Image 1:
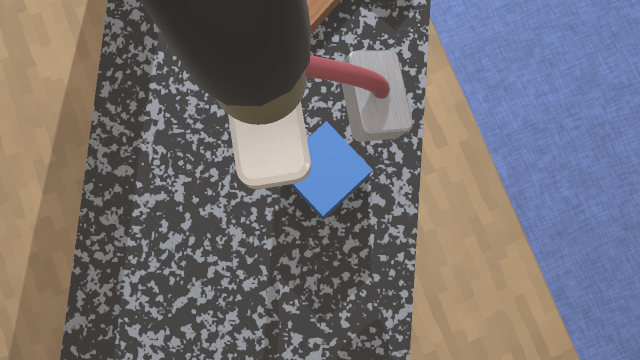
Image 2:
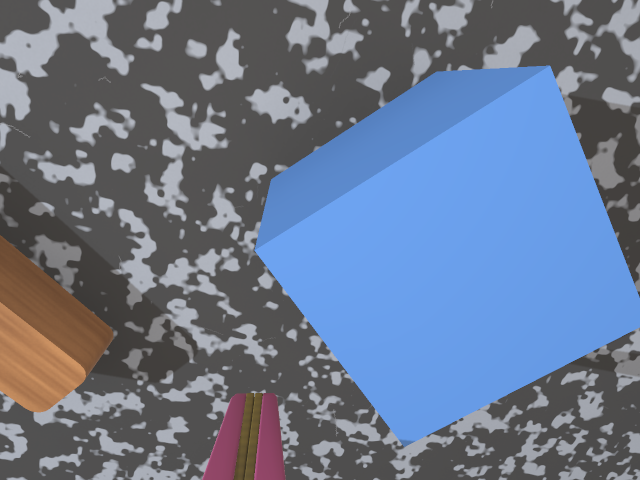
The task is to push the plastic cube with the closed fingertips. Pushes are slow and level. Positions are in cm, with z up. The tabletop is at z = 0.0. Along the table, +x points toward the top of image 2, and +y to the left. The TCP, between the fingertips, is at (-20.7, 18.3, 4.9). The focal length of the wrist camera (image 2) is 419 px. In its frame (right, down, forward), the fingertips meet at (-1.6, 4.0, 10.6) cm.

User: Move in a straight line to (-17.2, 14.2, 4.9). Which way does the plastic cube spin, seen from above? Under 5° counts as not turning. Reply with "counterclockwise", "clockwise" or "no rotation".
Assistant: no rotation
